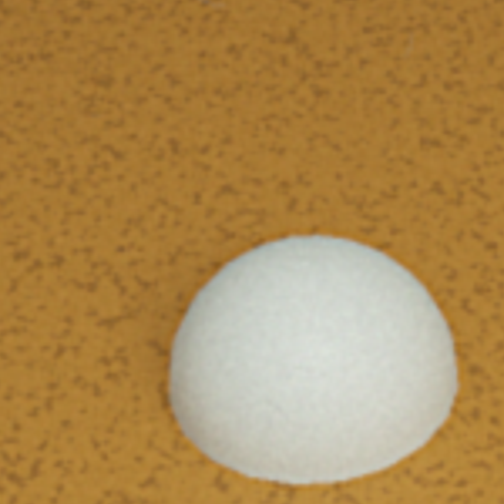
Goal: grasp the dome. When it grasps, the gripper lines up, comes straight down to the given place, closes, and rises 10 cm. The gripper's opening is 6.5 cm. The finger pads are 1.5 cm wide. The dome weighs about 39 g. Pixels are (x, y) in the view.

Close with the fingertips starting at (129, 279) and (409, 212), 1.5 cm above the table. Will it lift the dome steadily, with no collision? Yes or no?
No
